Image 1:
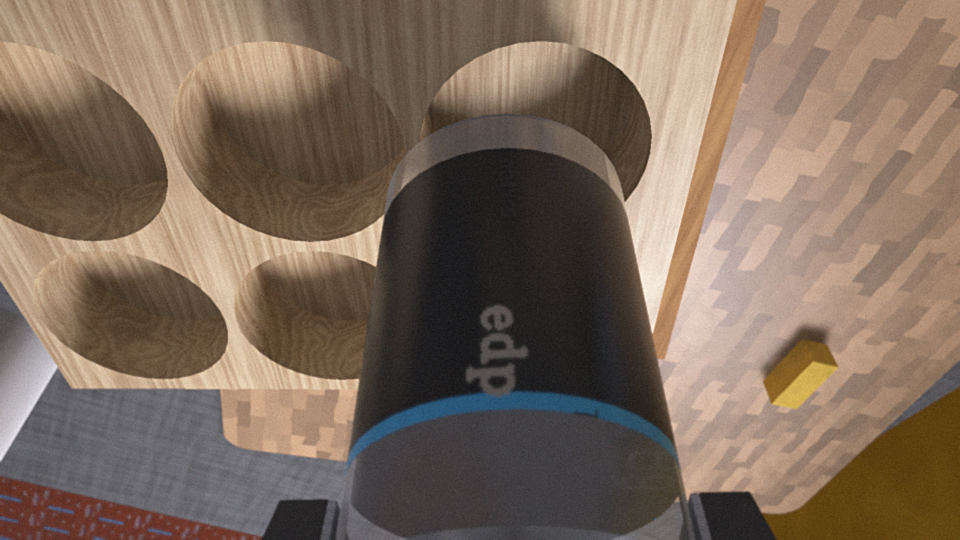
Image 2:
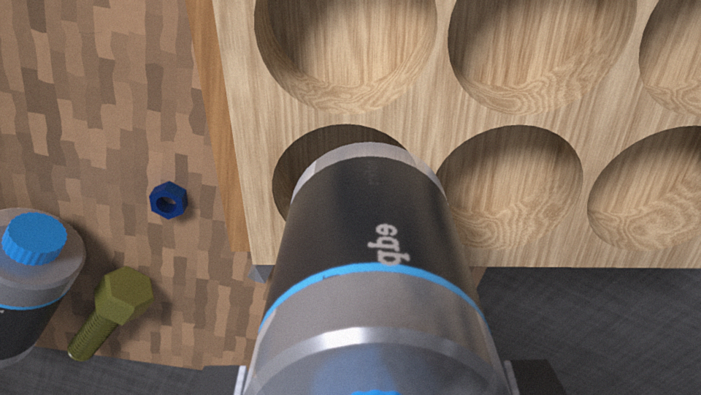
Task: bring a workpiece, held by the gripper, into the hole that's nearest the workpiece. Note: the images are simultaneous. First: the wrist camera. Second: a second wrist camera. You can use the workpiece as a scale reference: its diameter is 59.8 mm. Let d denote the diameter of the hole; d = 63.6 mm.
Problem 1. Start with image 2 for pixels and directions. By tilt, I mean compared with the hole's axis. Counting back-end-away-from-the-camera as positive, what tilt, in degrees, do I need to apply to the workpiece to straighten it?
6 degrees

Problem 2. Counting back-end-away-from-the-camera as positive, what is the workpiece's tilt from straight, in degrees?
-6 degrees

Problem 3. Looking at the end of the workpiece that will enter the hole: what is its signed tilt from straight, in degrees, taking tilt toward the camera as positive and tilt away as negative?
-6°

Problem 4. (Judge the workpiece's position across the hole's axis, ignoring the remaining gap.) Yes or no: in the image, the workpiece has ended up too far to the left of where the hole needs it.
No

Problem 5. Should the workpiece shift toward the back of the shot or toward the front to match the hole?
Toward the back
